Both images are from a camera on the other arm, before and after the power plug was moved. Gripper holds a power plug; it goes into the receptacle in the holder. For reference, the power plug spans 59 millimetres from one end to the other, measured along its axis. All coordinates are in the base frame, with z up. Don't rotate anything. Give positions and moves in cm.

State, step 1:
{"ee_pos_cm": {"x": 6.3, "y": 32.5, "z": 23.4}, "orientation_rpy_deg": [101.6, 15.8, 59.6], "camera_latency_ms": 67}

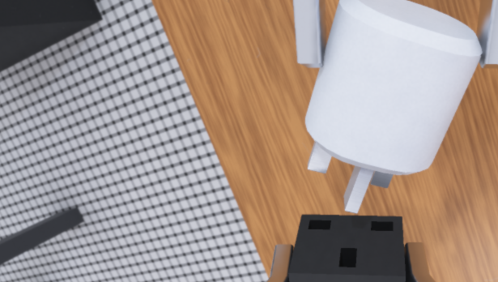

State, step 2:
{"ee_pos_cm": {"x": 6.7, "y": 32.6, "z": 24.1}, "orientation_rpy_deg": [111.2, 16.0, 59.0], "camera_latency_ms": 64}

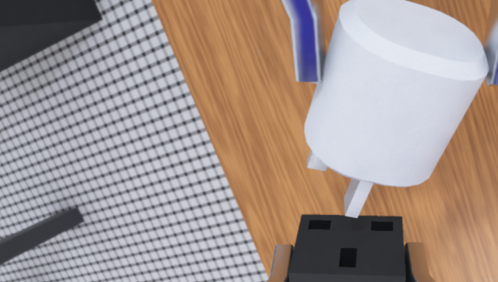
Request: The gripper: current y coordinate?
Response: 32.6
